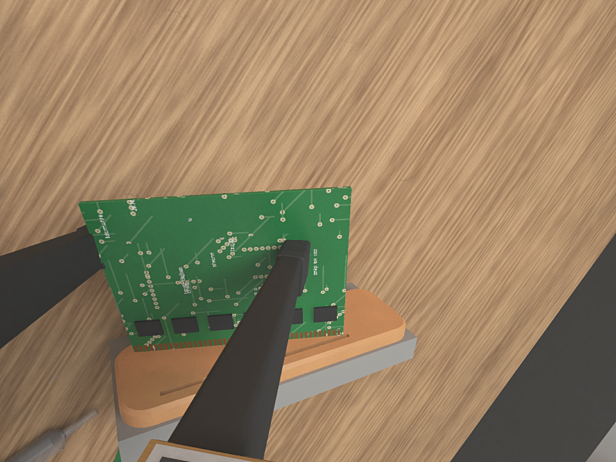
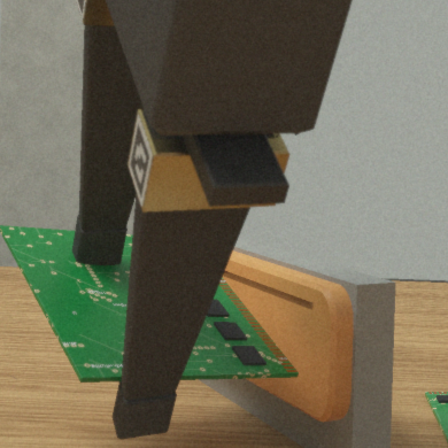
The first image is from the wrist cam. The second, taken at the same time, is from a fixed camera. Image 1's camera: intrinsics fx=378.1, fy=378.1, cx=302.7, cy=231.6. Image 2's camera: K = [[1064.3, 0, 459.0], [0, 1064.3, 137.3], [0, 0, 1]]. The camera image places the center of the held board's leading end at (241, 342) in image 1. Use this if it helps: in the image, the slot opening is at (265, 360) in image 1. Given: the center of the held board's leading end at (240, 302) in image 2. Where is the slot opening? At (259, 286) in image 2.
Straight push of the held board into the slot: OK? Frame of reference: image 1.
Not yet. Swing the held board's rear end 5° to the right and 9° further from the camera, pivoting on its leading end. Twist it 22° anticlockwise, as seen from its rear end. Shift the held board 10.5 mm to the right. Then push it straight in.
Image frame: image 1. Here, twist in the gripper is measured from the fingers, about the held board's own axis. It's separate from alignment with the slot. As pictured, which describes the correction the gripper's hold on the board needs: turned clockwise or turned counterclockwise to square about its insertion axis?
It needs to be turned clockwise.
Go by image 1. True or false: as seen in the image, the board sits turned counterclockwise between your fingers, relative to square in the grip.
True
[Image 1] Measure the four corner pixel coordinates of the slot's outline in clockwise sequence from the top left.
(163, 390), (344, 334), (347, 337), (164, 394)
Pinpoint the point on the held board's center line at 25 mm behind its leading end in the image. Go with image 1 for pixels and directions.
(234, 298)
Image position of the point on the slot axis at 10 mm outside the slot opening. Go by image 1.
(265, 342)
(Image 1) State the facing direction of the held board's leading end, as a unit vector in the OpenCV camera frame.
[0.02, 0.84, 0.54]
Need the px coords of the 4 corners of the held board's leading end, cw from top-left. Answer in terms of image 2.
(194, 241), (296, 369), (294, 373), (193, 245)
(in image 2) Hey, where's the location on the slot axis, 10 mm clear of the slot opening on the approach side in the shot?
(232, 288)
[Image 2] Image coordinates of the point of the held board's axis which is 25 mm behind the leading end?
(173, 300)
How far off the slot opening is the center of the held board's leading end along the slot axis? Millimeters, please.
10.9 mm
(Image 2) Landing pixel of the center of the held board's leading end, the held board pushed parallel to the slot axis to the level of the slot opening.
(270, 300)
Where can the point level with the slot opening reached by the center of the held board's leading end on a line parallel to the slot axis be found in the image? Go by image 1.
(241, 362)
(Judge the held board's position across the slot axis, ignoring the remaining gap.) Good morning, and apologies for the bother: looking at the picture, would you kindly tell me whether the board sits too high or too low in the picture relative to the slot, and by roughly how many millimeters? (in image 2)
Too low, by 5.0 mm
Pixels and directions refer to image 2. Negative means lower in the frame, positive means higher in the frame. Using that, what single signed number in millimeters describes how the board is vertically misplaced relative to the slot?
-5.0 mm
